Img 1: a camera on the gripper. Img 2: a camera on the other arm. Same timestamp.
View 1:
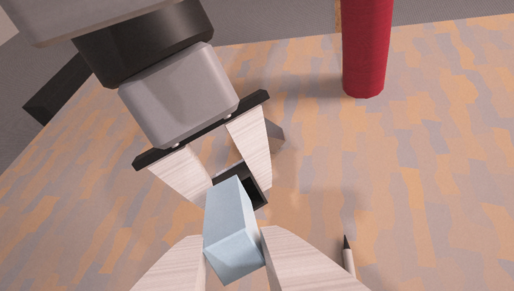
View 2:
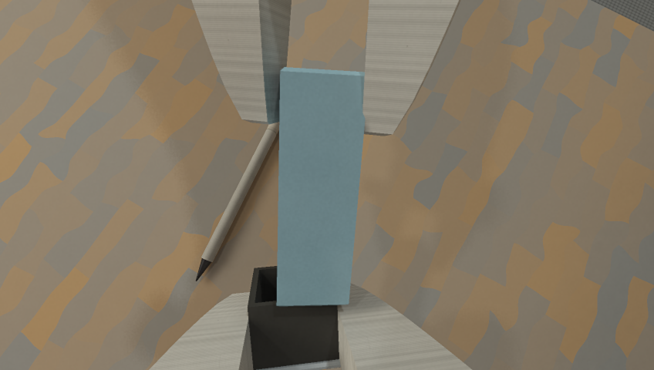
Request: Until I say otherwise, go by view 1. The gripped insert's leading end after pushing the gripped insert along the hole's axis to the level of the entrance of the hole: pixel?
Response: (228, 193)

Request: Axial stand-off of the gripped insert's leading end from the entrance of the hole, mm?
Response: 2.0 mm

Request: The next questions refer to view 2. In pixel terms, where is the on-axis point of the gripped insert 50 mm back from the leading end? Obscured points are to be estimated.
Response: (318, 128)

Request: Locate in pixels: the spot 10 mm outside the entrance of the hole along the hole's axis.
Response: (289, 253)

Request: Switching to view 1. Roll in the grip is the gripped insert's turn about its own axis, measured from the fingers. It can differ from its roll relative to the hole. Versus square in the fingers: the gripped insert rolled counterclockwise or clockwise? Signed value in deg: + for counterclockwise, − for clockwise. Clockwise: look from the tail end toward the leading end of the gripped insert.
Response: 23

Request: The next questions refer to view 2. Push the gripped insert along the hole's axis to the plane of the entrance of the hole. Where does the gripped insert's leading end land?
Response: (310, 292)

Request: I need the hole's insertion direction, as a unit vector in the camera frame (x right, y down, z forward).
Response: [0.04, 0.98, 0.21]

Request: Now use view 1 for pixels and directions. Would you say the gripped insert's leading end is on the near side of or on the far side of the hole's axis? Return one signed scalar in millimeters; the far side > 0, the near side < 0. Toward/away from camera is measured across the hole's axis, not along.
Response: -7.5

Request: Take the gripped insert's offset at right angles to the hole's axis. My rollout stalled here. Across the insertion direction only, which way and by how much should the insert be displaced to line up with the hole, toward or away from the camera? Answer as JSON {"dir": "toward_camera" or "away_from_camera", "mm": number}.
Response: {"dir": "away_from_camera", "mm": 7.5}

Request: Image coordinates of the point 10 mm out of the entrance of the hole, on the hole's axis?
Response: (245, 205)

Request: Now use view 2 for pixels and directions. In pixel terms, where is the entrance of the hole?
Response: (291, 281)

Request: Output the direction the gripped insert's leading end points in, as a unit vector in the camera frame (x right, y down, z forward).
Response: [-0.06, 0.95, 0.30]

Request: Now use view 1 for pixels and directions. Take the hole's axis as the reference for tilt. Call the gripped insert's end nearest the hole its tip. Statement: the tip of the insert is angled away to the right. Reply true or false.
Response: true

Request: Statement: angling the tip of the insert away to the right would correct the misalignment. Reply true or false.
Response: false

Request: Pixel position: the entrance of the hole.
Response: (242, 198)

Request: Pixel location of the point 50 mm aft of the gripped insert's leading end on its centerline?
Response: (233, 238)

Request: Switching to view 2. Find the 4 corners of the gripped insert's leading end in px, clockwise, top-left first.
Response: (280, 270), (336, 270), (344, 304), (279, 306)

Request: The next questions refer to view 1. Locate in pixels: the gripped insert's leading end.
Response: (229, 194)

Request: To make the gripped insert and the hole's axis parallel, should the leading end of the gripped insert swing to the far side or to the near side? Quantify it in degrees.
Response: Near side, 6 deg

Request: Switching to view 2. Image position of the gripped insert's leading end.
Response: (310, 286)

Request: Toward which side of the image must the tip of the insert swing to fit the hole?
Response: Right
